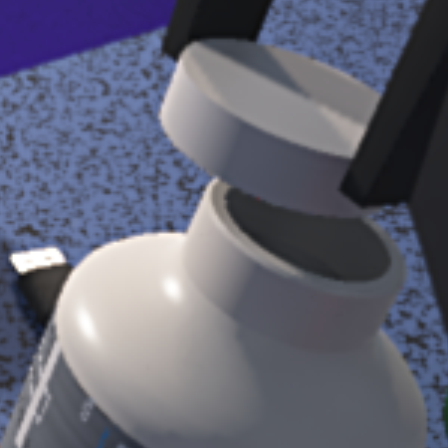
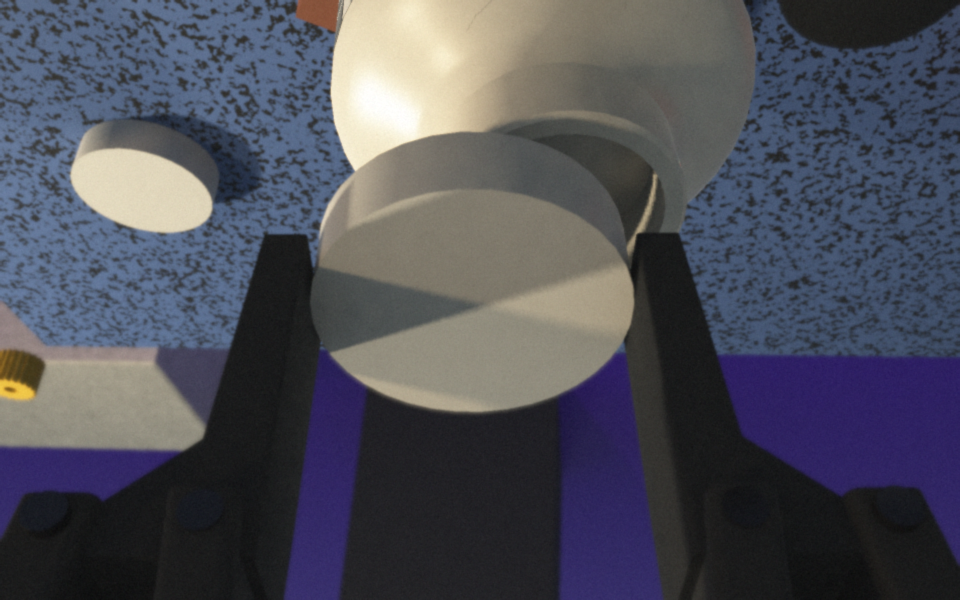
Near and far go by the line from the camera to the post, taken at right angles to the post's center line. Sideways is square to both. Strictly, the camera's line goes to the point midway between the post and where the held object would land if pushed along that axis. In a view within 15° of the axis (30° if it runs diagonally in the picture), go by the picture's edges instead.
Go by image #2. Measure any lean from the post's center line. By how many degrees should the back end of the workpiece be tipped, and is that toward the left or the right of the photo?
2°, toward the right.

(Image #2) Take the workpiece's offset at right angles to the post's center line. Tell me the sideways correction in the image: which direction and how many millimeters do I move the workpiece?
Right, 13 mm

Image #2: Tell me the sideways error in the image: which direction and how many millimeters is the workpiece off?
Left, 13 mm

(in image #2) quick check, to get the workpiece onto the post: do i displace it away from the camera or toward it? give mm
away from the camera, 1 mm

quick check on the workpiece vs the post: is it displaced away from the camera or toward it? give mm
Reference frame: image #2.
toward the camera, 1 mm

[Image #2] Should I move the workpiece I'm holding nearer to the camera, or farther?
I should move it farther.
